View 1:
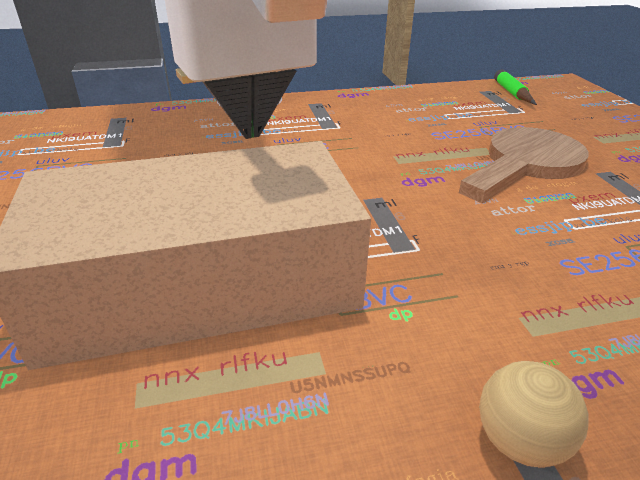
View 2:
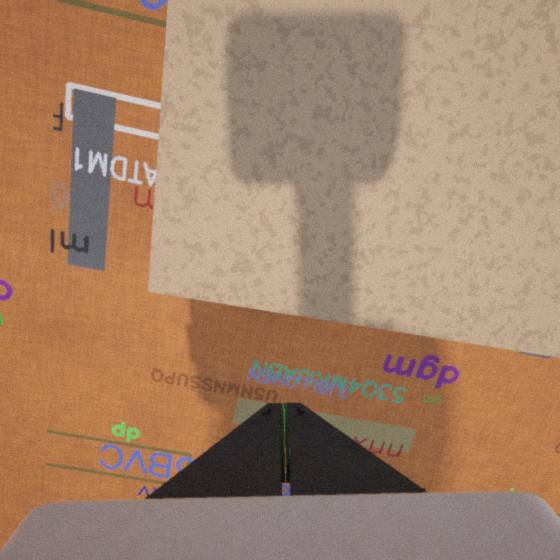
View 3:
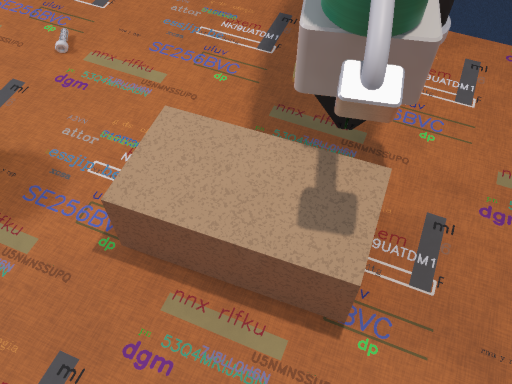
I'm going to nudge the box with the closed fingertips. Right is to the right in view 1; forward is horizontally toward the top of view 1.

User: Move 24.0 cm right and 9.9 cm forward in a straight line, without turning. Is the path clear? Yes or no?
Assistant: Yes
